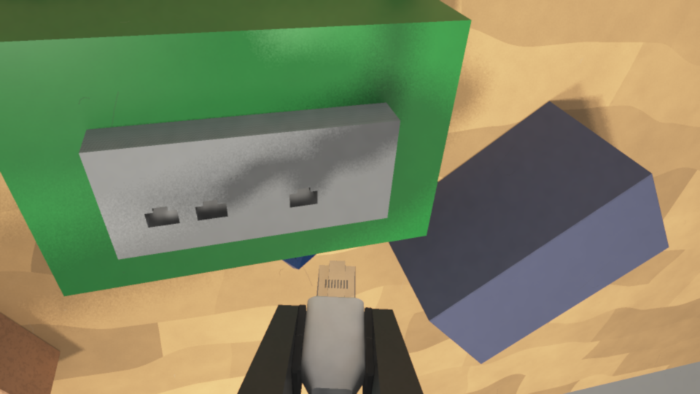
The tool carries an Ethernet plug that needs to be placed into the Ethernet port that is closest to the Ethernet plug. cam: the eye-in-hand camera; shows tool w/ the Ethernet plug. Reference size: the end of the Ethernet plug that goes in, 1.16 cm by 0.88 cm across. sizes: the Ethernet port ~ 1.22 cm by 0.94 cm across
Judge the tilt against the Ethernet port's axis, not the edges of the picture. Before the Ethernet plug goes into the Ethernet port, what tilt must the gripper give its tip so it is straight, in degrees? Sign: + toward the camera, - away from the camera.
+4°
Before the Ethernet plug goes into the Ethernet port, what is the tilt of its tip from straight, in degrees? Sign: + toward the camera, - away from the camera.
-4°
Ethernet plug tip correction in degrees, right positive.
-16
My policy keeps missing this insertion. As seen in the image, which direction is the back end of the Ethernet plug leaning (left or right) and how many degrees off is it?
Left, 16 degrees
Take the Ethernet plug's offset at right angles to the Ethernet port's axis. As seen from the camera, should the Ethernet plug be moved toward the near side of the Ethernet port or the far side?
far
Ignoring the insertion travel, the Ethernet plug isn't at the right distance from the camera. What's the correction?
Move it farther from the camera.
